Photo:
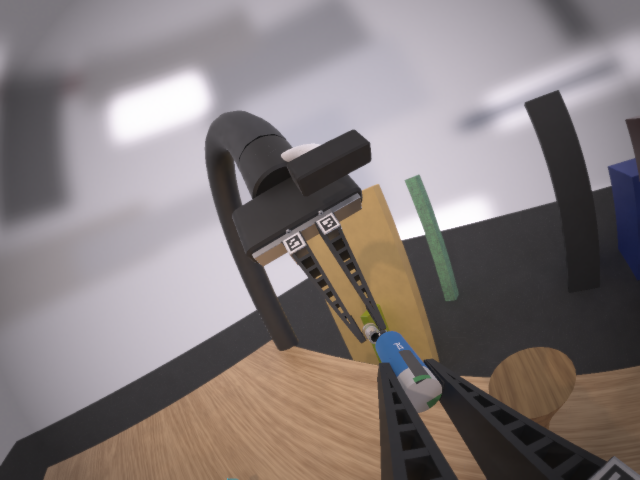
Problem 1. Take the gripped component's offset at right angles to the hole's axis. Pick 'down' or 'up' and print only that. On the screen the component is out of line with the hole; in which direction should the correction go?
down
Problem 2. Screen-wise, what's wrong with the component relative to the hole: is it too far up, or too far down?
It's too far up on the screen.
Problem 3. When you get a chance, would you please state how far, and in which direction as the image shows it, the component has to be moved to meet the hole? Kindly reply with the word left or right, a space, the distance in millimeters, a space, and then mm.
left 3 mm
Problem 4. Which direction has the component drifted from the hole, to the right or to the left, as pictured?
It has drifted to the right.
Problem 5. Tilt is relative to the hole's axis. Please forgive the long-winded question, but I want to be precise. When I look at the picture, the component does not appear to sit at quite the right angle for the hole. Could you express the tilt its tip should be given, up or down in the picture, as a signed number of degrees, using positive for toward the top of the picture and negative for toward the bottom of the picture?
-9°
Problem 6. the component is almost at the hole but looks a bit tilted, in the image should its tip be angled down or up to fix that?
its tip should be angled down.
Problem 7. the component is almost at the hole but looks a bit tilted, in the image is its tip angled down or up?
its tip is angled up.
